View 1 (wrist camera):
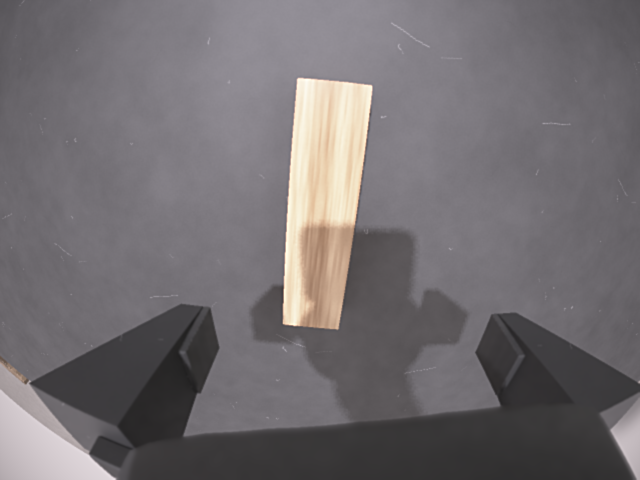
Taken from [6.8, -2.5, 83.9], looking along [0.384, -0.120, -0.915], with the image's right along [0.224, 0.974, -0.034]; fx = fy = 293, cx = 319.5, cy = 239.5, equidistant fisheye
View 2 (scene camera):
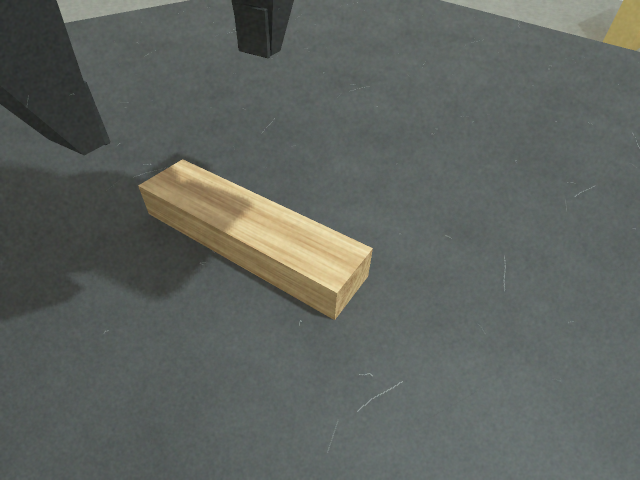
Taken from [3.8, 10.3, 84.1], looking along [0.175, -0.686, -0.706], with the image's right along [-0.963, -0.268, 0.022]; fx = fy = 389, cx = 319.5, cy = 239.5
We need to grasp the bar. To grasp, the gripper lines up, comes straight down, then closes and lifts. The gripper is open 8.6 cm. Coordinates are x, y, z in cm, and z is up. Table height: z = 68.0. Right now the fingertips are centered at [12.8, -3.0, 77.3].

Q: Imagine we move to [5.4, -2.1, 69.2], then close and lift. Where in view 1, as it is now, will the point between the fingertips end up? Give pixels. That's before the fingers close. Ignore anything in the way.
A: [331, 90]

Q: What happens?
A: It's held firmly, and lifts cleanly.
